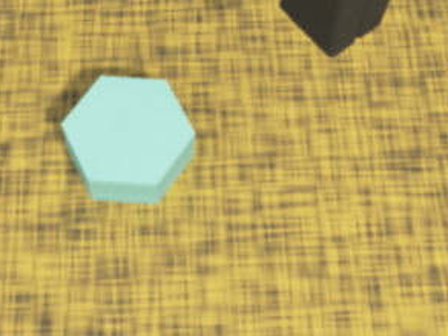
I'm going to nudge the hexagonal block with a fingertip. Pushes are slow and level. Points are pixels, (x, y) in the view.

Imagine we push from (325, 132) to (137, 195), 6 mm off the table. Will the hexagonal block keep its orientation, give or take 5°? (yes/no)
no
